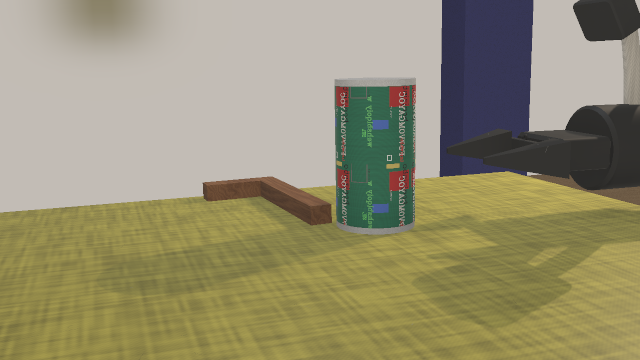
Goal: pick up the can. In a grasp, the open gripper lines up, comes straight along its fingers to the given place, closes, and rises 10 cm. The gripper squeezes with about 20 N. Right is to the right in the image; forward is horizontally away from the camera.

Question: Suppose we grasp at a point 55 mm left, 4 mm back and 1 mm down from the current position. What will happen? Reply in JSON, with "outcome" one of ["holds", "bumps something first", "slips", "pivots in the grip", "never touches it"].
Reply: {"outcome": "bumps something first"}
